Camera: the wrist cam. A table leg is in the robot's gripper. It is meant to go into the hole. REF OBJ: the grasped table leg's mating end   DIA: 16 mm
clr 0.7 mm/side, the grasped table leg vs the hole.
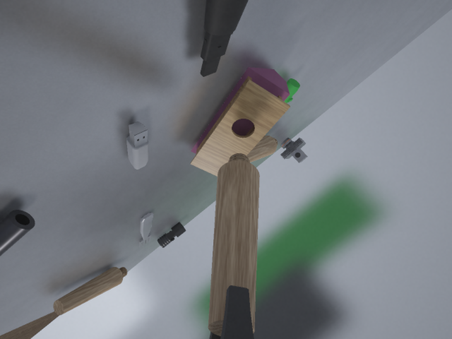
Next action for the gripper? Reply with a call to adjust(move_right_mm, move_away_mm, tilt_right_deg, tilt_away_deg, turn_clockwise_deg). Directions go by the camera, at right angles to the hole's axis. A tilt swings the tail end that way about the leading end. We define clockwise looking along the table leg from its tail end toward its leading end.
adjust(3.1, -14.5, 1, 4, 0)
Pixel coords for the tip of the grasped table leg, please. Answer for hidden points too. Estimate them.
(239, 161)
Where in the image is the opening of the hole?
(243, 128)
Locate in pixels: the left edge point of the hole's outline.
(231, 128)
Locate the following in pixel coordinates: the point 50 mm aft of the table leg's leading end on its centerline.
(236, 213)
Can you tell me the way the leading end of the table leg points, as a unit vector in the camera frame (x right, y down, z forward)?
[0.07, -0.63, 0.77]
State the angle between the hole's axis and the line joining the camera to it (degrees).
34°
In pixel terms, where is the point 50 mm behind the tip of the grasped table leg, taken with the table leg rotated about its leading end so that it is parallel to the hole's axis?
(239, 218)
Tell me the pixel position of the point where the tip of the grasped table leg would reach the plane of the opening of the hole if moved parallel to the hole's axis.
(239, 143)
